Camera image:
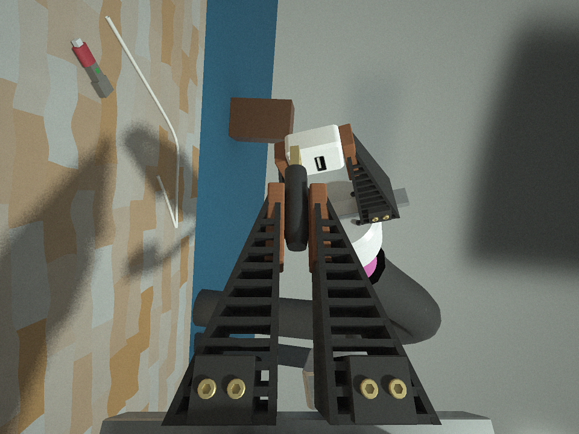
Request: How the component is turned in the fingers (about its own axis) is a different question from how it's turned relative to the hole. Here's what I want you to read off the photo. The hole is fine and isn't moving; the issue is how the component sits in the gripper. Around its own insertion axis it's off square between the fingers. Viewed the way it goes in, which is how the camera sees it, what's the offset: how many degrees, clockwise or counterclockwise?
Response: 11 degrees counterclockwise
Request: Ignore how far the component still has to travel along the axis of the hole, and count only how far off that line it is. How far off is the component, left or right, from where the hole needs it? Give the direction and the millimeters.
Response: 12.9 mm left
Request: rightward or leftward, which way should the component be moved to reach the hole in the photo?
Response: rightward
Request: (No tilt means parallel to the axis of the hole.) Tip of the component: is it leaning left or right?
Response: Right.
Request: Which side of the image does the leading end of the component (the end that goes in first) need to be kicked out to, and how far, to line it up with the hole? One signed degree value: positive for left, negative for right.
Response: 3°
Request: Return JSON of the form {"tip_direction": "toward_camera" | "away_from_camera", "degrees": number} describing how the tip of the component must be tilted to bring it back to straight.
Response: {"tip_direction": "away_from_camera", "degrees": 4}
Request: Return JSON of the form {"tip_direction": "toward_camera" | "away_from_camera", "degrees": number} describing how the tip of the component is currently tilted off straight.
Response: {"tip_direction": "toward_camera", "degrees": 4}
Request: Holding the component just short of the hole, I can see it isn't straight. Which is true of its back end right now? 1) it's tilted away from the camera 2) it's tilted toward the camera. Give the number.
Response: 1
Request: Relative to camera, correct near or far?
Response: Far
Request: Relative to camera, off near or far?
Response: Near
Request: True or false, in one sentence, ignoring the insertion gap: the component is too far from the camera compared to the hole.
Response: False, it is not too far from the camera.
